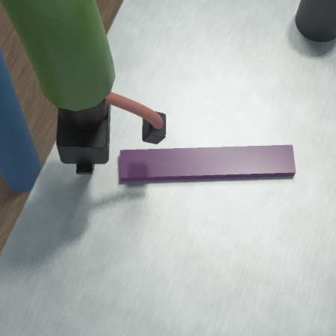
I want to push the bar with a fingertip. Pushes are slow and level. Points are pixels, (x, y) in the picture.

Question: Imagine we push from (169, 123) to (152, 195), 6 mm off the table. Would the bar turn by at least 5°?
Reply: Yes
